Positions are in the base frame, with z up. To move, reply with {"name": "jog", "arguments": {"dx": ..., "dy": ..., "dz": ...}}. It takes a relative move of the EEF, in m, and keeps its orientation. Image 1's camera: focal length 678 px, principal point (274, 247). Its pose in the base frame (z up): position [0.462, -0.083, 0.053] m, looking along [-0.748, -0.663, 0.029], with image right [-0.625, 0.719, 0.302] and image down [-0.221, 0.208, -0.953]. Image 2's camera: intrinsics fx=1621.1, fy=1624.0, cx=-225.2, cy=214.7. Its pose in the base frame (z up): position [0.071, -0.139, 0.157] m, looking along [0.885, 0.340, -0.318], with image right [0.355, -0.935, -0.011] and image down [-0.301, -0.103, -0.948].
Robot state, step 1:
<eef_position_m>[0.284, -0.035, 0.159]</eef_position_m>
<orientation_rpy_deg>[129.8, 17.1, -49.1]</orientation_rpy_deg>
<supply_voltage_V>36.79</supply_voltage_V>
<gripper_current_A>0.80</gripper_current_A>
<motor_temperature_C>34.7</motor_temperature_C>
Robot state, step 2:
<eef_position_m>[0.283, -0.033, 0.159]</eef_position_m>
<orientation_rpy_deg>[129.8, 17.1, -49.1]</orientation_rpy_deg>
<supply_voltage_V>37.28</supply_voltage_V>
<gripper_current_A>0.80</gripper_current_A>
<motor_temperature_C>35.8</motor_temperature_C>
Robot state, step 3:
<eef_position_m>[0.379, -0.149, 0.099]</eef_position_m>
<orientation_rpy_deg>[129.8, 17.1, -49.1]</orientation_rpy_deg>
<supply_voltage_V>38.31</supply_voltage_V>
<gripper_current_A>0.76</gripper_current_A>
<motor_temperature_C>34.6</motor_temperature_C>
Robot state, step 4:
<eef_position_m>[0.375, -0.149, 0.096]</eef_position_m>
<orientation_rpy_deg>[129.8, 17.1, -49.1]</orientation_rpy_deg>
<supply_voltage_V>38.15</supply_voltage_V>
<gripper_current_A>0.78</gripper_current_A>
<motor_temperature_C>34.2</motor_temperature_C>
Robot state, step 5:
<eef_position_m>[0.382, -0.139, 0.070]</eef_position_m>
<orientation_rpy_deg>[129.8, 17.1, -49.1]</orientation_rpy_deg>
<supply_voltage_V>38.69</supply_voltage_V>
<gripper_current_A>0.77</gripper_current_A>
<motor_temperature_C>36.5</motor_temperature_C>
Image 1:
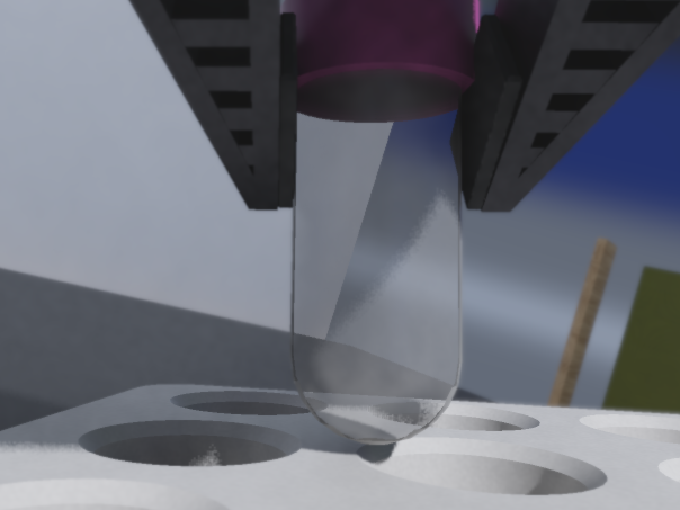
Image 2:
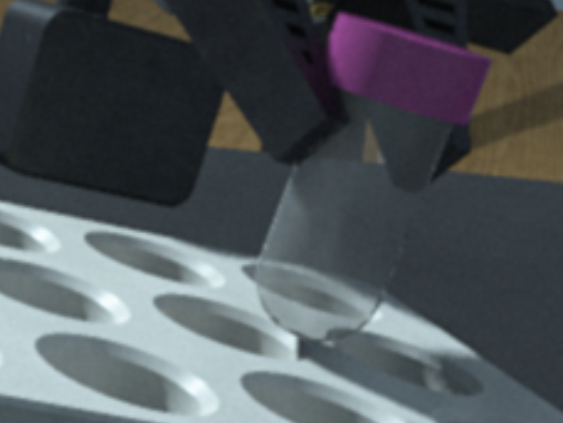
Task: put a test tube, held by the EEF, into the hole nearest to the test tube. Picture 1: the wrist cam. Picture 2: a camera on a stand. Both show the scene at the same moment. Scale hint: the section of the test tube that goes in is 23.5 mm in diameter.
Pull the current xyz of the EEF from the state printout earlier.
[0.382, -0.139, 0.070]

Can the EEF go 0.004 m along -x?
{"name": "jog", "arguments": {"dx": -0.004, "dy": 0.000, "dz": 0.000}}

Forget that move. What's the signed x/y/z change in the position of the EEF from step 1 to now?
[0.098, -0.104, -0.089]
